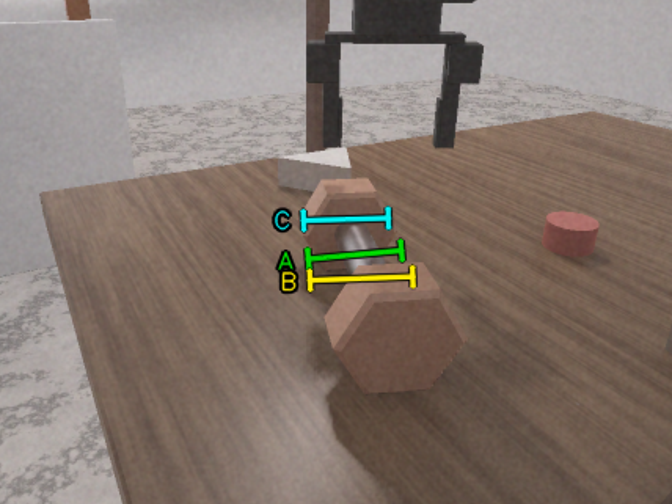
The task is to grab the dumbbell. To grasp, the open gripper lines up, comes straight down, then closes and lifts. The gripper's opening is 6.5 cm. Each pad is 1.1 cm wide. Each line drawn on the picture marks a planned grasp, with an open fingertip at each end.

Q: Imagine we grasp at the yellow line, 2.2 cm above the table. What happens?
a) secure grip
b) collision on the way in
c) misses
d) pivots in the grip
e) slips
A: a
